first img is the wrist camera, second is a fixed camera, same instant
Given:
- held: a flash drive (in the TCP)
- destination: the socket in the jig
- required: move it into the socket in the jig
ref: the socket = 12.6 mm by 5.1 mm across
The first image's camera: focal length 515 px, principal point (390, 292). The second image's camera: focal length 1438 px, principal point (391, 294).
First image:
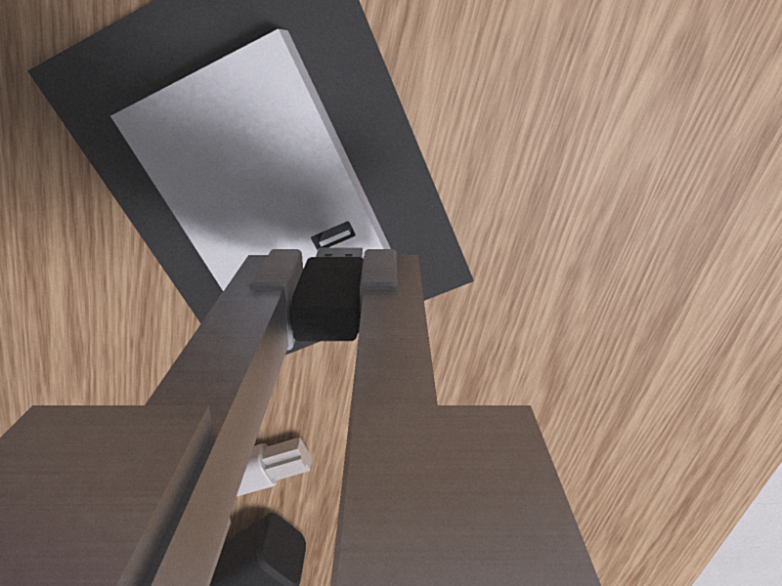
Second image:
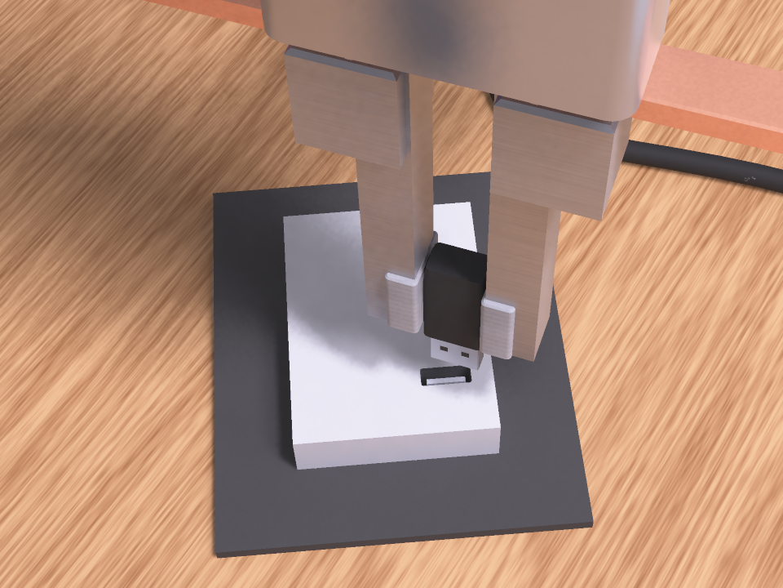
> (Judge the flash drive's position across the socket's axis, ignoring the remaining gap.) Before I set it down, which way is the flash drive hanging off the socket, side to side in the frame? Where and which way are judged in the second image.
Right

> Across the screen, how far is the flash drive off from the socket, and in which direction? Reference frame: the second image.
2.8 mm to the right

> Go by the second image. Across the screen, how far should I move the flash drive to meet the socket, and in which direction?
2.8 mm to the left

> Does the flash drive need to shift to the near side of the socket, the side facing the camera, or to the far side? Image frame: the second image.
far

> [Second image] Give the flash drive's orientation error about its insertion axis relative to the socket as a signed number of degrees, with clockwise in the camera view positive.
24°
